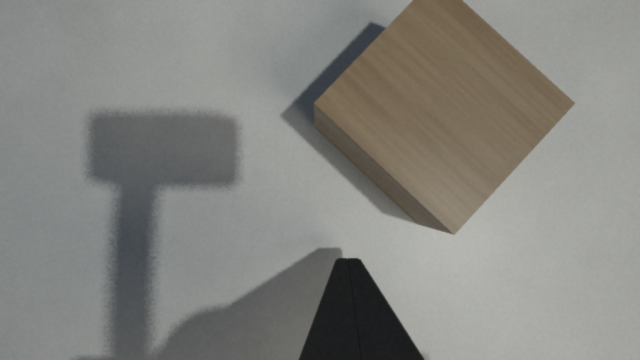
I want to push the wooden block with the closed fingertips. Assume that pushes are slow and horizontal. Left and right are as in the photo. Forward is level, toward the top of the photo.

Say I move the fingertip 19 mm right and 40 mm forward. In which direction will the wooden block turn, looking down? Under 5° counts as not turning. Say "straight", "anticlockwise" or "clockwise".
straight
